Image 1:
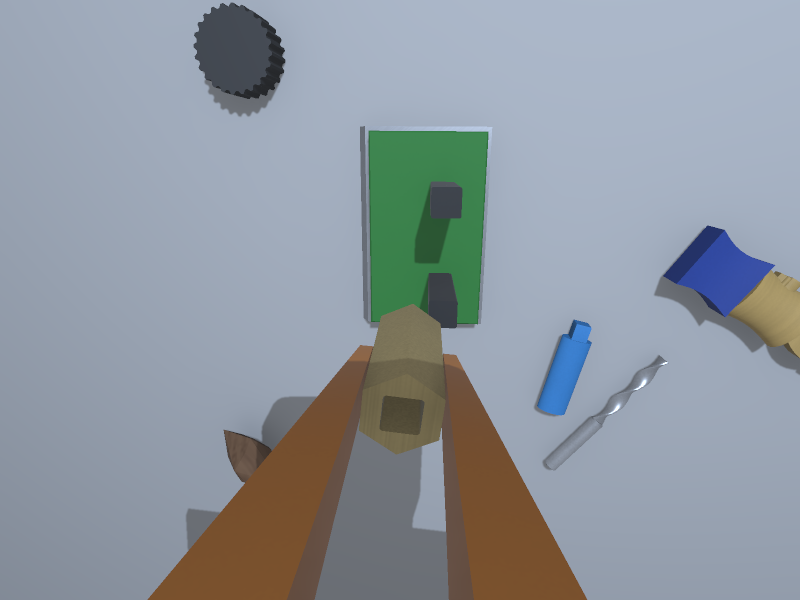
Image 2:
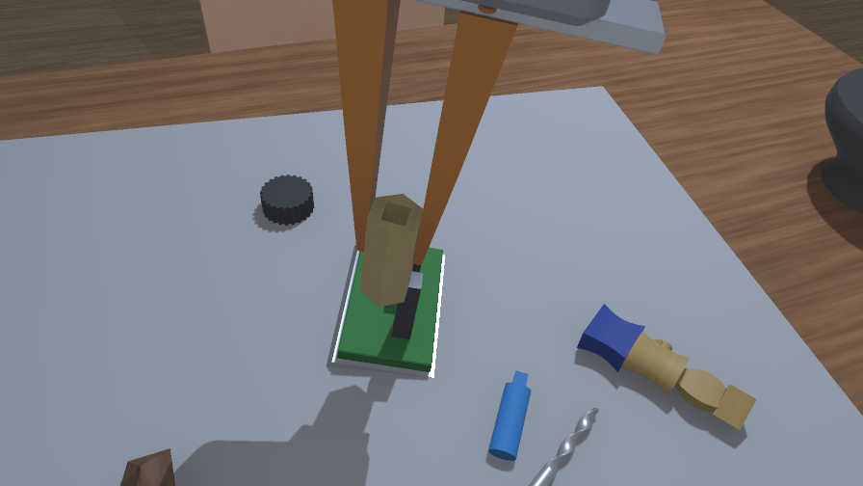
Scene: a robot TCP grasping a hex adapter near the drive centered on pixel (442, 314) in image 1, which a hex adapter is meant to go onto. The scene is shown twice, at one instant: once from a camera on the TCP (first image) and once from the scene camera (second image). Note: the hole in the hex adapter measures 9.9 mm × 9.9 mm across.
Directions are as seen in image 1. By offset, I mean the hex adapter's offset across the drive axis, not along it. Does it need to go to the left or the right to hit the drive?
right

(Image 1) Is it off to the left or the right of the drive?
left

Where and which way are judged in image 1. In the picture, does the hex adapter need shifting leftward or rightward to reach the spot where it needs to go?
It needs shifting rightward.

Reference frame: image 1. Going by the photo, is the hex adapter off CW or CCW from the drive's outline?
It's off 7° CW.

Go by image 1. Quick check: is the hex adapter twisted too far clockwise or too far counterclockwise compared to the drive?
clockwise

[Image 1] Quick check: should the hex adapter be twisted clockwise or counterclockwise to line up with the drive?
counterclockwise

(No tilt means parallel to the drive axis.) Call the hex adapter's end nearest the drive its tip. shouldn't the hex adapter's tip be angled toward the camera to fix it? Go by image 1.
no

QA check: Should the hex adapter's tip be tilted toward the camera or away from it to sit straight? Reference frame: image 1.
The tip should be tilted 3° away from the camera.

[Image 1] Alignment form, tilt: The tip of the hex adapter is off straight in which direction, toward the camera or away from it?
The tip is off straight by 3° toward the camera.

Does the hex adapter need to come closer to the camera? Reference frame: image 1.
Yes.

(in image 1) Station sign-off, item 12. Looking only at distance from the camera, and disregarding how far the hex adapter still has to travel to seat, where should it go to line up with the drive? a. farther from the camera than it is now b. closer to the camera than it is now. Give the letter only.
b
